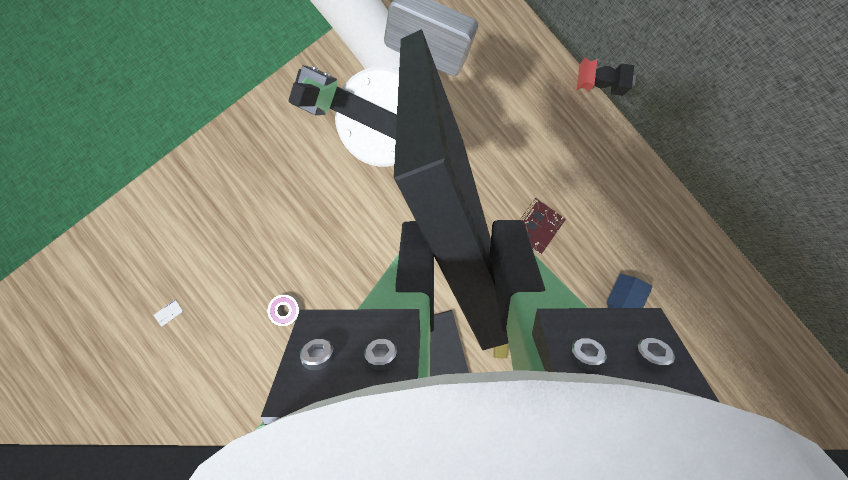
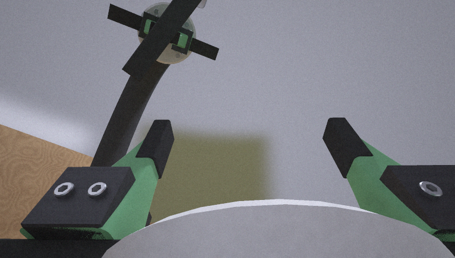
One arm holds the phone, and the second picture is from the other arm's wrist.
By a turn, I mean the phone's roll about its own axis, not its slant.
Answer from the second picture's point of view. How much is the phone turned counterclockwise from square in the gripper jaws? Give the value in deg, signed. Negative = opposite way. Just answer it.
-21
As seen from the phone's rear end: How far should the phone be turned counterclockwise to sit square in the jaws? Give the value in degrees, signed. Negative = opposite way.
-21
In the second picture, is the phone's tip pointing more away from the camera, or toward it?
toward
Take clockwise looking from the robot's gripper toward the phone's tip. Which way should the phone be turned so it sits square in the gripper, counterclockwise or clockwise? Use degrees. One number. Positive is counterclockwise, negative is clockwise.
-21
